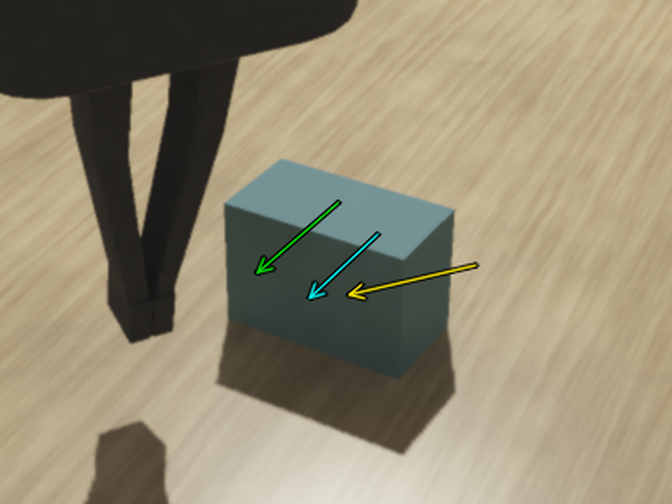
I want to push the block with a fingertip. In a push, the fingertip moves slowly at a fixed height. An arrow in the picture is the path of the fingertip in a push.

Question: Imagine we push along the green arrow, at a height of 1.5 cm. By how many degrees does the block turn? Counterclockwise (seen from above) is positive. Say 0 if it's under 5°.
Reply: 51
